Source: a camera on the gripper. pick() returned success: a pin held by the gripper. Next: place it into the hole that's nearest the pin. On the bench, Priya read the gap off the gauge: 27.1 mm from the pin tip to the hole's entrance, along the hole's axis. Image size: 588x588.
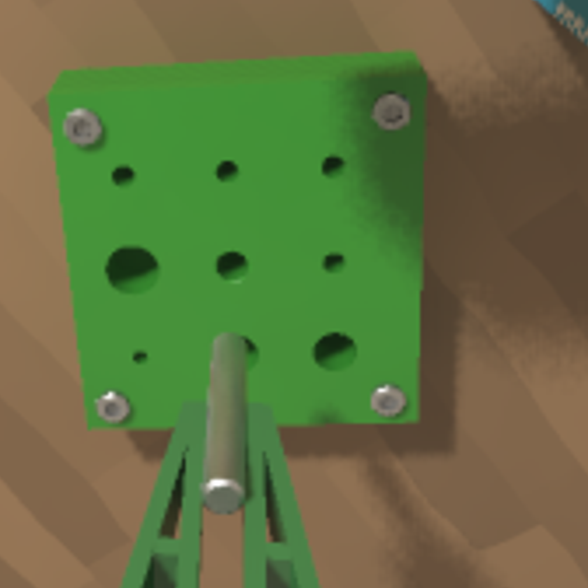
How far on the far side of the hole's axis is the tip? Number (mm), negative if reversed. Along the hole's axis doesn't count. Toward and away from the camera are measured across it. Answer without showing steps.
0.8
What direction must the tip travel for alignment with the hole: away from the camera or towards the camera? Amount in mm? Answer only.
0.8 mm towards
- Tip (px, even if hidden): (229, 346)
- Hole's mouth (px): (232, 266)
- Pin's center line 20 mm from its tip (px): (226, 414)
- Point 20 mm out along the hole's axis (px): (230, 320)
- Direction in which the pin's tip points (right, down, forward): [0.08, -0.41, 0.91]
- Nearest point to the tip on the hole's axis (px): (229, 341)
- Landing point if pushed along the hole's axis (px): (232, 271)
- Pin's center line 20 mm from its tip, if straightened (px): (226, 416)
